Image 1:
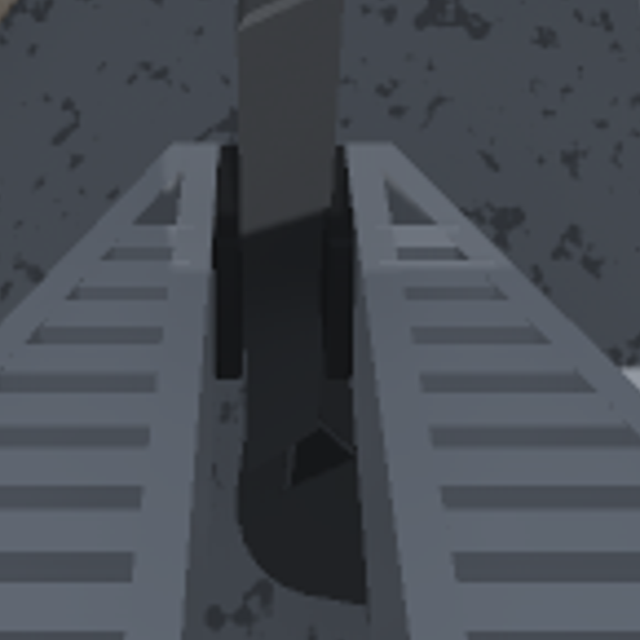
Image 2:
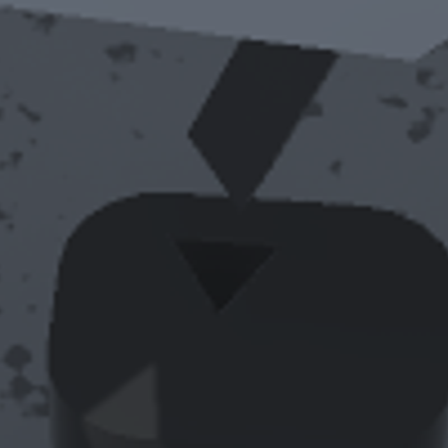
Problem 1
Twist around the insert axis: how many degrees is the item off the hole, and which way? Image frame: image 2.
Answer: 10°, counterclockwise

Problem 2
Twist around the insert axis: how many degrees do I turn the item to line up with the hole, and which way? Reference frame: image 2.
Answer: 10°, clockwise

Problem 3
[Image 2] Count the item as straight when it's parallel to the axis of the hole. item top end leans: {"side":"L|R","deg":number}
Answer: {"side":"R","deg":20}

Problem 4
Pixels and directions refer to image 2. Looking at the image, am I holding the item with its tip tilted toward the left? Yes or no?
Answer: Yes

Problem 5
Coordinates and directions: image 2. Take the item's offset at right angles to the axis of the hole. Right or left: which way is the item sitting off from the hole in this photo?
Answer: right

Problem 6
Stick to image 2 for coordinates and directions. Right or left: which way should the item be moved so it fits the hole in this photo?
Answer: left

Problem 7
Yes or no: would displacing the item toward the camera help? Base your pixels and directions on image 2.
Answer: Yes

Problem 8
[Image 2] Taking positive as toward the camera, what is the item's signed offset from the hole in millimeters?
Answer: -5 mm
